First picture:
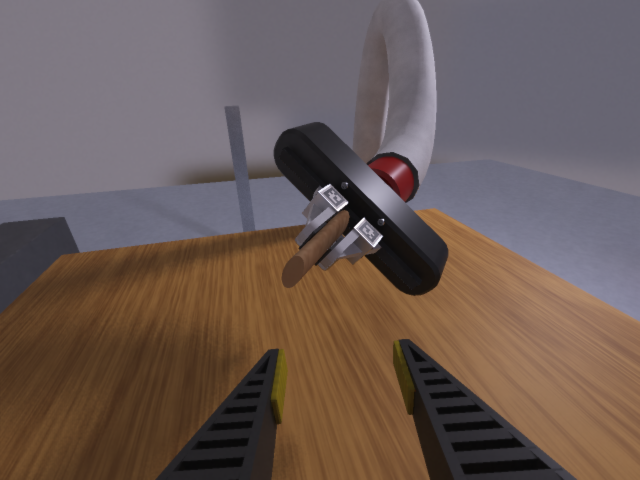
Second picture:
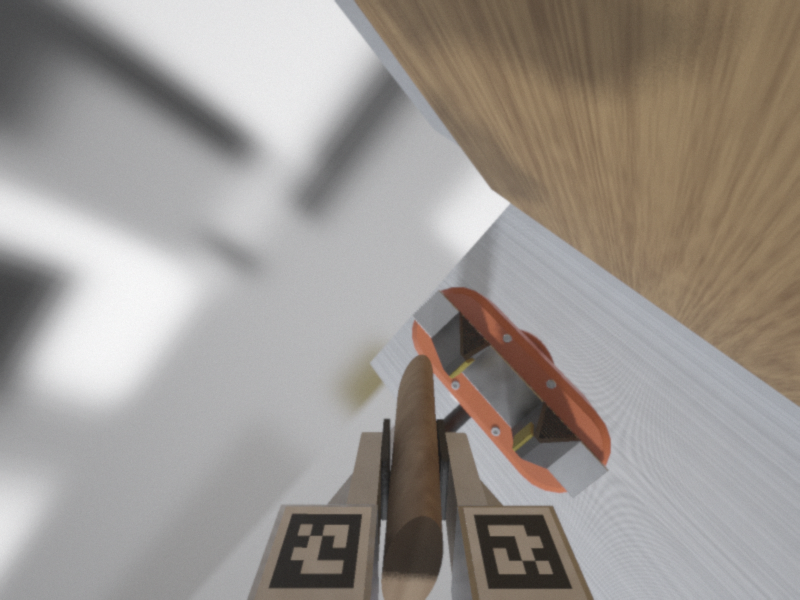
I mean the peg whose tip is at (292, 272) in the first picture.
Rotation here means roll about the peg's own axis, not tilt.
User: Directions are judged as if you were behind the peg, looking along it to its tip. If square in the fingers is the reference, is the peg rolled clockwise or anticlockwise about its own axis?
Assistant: clockwise
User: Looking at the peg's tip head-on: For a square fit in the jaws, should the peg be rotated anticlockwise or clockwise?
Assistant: clockwise
